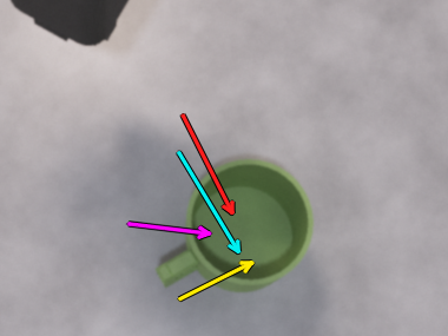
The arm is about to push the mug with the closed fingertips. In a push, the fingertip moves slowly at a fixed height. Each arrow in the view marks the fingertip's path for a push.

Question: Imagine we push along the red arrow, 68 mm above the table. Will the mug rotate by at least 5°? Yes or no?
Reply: No
